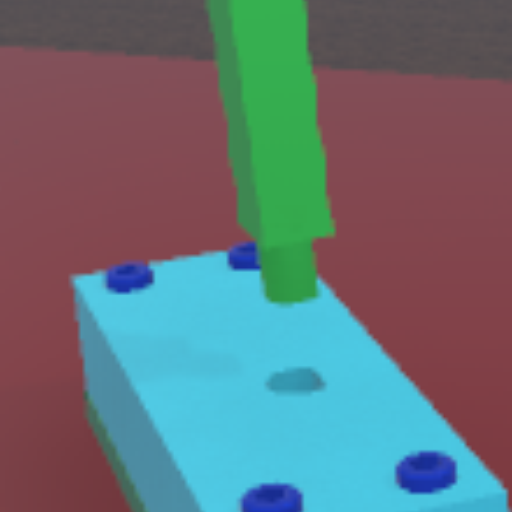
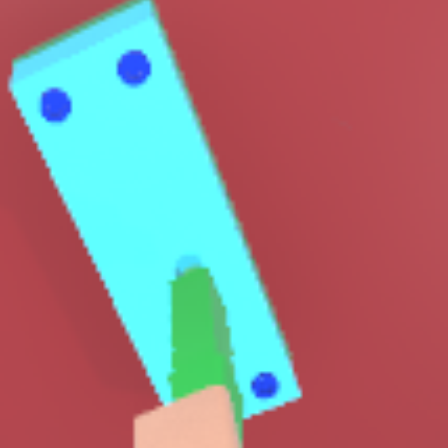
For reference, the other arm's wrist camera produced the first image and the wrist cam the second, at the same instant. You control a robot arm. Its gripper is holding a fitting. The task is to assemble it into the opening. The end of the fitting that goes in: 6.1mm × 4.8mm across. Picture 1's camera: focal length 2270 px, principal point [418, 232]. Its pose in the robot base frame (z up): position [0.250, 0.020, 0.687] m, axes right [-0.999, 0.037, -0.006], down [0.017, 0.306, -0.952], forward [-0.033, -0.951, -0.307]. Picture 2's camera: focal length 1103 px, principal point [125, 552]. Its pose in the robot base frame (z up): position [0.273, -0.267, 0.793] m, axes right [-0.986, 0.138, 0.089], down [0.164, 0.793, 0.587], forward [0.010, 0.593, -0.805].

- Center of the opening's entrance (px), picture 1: [299, 380]
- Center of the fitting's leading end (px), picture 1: [295, 293]
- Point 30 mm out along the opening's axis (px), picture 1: [270, 85]
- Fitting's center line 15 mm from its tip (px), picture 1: [274, 146]
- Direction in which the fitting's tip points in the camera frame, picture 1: [0.11, 0.95, 0.30]
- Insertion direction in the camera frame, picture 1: [0.07, 0.94, 0.33]
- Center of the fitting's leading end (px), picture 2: [197, 281]
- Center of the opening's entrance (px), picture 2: [192, 270]
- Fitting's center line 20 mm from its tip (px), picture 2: [201, 332]
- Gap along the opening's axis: 8.5 mm
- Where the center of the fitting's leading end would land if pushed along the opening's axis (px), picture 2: [193, 262]
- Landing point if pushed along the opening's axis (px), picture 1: [302, 373]
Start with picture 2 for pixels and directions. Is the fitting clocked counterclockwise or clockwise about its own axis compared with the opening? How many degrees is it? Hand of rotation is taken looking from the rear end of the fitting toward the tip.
Unclear from this view: somewhere between 14 deg clockwise and 17 deg counterclockwise. I'd look again from closer, or from another side.
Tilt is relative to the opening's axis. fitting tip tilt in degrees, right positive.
2
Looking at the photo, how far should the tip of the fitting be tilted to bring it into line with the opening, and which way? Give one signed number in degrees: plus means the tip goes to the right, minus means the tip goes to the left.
-2°
